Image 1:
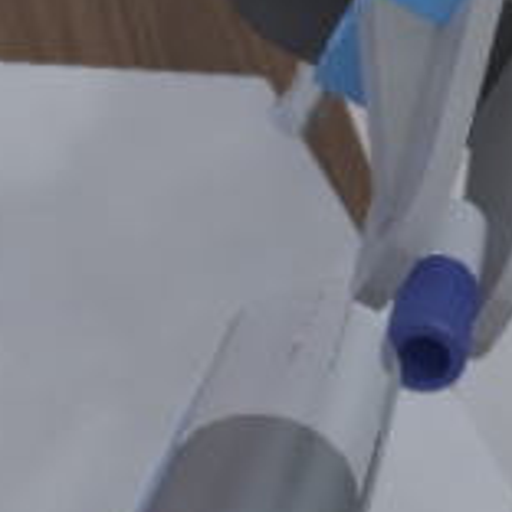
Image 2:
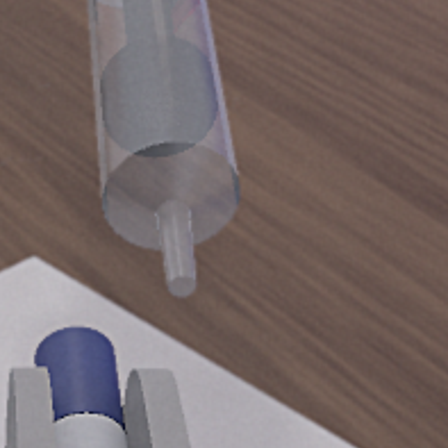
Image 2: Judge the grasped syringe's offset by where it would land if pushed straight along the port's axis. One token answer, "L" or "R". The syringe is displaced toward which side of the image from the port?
R
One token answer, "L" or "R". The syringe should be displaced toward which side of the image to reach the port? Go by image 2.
L
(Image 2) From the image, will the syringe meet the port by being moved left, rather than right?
Yes
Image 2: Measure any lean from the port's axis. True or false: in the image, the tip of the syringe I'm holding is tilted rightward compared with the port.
False
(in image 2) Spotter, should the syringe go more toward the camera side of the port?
No
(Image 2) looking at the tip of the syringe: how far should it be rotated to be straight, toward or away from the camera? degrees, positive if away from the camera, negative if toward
-2.4°
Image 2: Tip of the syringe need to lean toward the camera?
Yes
